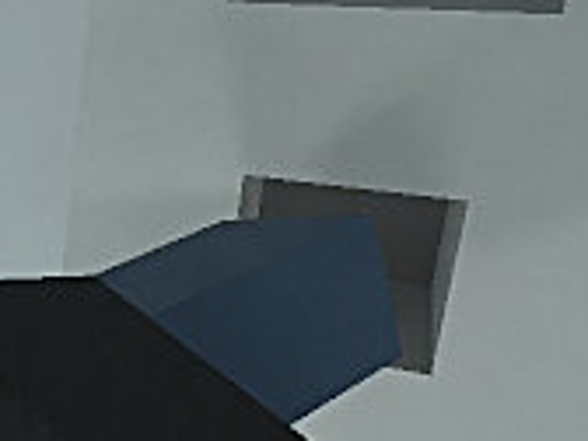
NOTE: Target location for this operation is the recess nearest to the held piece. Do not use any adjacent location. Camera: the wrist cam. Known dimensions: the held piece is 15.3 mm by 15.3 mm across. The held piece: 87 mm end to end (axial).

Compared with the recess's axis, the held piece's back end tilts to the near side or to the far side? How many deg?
3.1° to the far side
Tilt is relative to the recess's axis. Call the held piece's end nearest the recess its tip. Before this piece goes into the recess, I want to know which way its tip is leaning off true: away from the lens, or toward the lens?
Toward the lens
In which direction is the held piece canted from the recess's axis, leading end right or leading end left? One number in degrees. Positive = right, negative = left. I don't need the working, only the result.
20.8
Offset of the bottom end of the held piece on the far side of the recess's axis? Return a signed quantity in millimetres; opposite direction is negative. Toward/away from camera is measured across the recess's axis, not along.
-1
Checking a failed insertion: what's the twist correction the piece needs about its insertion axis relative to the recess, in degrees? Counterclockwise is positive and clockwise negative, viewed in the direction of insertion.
-18.9°
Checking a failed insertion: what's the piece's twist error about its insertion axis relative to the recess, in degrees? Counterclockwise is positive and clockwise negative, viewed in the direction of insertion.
18.9°
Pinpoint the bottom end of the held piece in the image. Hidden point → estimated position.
[311, 282]
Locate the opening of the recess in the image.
[335, 272]
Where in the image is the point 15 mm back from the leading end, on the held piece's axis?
[236, 320]
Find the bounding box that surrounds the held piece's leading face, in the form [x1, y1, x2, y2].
[235, 219, 394, 344]
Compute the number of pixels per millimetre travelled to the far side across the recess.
8.3
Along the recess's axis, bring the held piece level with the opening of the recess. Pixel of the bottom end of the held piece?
[317, 259]
